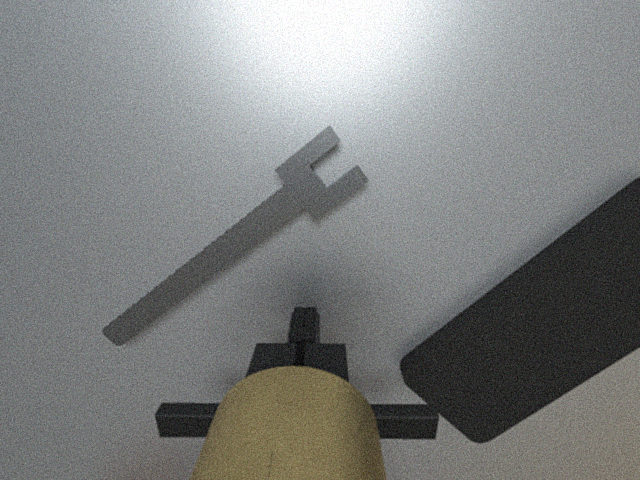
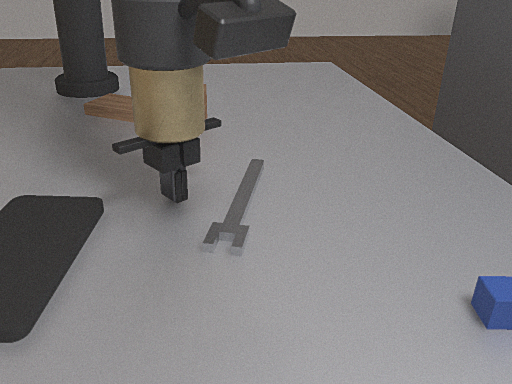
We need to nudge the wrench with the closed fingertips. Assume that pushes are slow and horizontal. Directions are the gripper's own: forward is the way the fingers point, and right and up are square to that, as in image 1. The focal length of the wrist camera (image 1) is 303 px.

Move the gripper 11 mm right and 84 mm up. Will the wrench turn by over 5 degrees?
Yes.

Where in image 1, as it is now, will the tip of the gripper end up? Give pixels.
[325, 164]

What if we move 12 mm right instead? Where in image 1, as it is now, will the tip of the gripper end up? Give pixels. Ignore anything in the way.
[328, 327]

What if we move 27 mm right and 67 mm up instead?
[360, 202]

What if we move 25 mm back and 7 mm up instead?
[302, 347]
